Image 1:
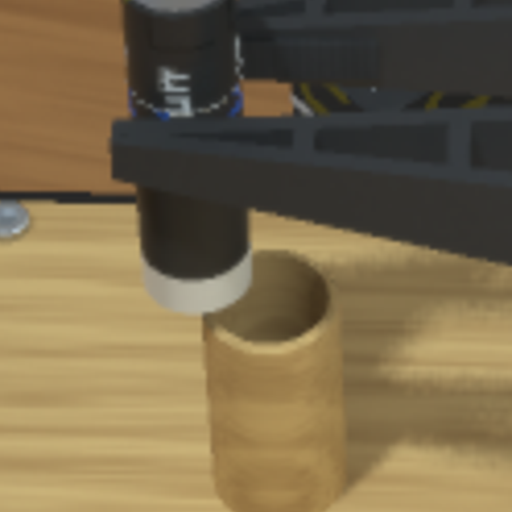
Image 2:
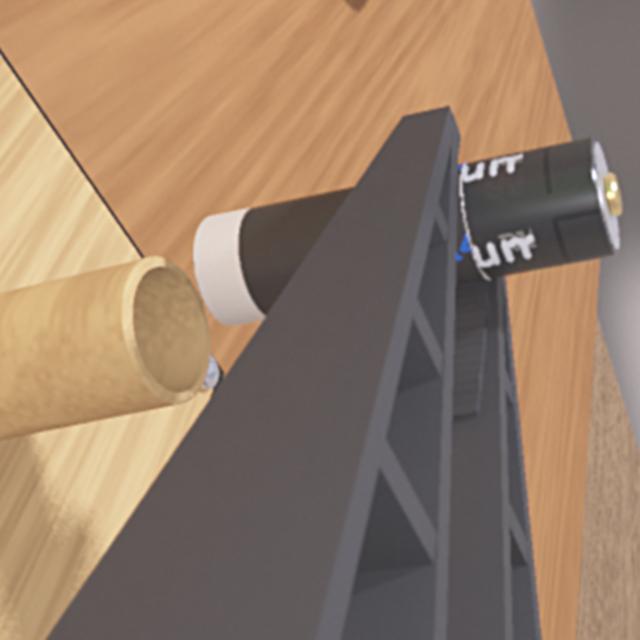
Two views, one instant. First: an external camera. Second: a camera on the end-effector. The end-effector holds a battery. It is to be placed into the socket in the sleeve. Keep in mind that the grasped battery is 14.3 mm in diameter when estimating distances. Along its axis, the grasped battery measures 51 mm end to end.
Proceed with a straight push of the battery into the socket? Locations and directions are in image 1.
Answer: Not yet. Tilt the battery's back end 2 degrees nearer to the camera, pivoting on its tip. Shift the battery 9.2 mm to the right and 1.0 mm nearer to the camera. Then slide it straight in.
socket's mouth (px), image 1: [270, 298]
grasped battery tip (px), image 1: [197, 276]
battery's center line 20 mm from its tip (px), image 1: [189, 161]
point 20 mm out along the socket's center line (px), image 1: [263, 189]
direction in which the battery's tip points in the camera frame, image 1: [0.02, 0.83, 0.56]
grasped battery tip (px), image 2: [220, 271]
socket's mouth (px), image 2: [171, 329]
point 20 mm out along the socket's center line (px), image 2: [322, 295]
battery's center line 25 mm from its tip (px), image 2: [406, 235]
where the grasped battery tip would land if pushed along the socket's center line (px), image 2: [192, 278]
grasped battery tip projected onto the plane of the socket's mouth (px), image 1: [199, 298]
